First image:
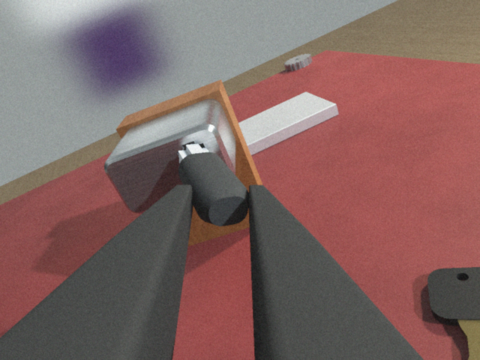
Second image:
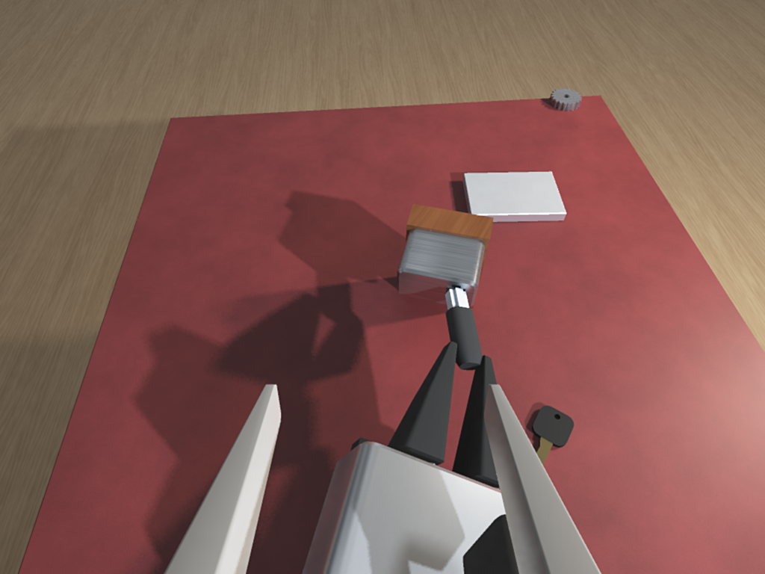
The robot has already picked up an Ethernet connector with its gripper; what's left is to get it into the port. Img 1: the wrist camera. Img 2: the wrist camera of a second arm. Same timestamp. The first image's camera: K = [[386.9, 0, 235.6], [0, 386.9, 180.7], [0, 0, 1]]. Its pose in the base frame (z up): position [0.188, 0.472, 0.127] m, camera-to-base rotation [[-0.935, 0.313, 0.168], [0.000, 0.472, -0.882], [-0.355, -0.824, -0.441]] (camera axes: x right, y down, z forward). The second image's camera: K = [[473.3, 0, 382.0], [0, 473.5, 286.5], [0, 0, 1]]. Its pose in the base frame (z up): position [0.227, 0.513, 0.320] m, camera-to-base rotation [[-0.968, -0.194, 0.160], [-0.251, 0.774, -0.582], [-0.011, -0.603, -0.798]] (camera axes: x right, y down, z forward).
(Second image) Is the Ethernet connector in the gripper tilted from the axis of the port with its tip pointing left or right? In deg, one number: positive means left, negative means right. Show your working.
Tip at (455, 292)
50 mm back along its center line: (468, 361)
If it were straight, that would be at (441, 358)
The difference has a component of 27.1 px right
At about 1.71 px/mm, that's 27.1 / 1.71 = 15.8 mm
Its tail end leans asin(15.8 / 50) = 18° that way, so its tip points left
Final answer: 18
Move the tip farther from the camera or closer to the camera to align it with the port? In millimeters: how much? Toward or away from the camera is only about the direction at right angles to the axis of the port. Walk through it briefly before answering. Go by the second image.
The second image: tip at (455, 292), port at (455, 290)
The first image: tip at (192, 156), port at (193, 155)
Let g be the gap along the axis, d the offset away from the second image's camera, and s the offset to the right in the second image
s ≈ 0.1 mm
In the second image it looks 1.6 mm out along the axis: 0.79 g + 0.61 d = 1.6
In the first image it looks 0.0 mm across the axis (right is positive): 0.58 d + 0.82 s = 0.0
Solving: g = 2.1 mm, d = -0.1 mm
Final answer: 0.1 mm farther
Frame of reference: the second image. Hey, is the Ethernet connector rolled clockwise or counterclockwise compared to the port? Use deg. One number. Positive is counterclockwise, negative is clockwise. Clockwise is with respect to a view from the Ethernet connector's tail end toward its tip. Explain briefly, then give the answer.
Across its tip, its midline runs from (447, 291) to (463, 294)
Matched to the port, that would run from (446, 293) to (464, 292)
So it's rolled about 21° clockwise
Final answer: -21
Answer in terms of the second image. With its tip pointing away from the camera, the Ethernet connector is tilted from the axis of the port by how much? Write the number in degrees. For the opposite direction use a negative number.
-1
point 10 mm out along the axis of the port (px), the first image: (190, 165)
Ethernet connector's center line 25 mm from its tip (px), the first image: (206, 177)
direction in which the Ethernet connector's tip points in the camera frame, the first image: [-0.30, -0.36, 0.88]
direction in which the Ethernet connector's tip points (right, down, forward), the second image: [-0.07, -0.81, 0.59]
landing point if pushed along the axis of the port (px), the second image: (455, 290)
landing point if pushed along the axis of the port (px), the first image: (193, 154)
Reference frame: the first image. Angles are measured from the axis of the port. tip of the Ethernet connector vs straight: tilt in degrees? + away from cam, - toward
+10°
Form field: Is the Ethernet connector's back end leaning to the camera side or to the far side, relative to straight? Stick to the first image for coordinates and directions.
The back end leans 10° to the camera side.
